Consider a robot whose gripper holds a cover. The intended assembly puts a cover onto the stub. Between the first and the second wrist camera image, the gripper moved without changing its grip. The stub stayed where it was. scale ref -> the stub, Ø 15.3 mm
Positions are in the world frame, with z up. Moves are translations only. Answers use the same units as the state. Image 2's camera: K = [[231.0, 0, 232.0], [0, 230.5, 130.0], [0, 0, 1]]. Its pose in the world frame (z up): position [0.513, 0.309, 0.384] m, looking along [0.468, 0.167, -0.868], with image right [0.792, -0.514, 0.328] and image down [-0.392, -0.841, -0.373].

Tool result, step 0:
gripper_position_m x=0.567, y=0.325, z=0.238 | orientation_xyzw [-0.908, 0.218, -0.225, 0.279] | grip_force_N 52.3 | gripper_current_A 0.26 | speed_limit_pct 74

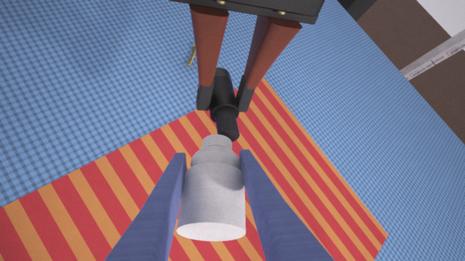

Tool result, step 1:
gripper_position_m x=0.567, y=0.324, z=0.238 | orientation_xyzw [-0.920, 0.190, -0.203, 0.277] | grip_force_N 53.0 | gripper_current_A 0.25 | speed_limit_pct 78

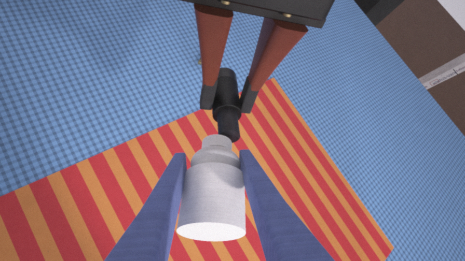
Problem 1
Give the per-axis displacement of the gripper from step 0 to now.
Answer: x=0.000, y=-0.001, z=0.000

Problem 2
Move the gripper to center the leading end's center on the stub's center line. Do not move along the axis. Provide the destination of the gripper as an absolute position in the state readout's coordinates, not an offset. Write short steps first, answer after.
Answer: Now at x=0.567, y=0.324, z=0.238
Move by x=0.007, y=-0.003, z=0.005
x: 0.567 + 0.007 = 0.574
y: 0.324 - 0.003 = 0.321
z: 0.238 + 0.005 = 0.243
Final answer: x=0.574, y=0.321, z=0.243
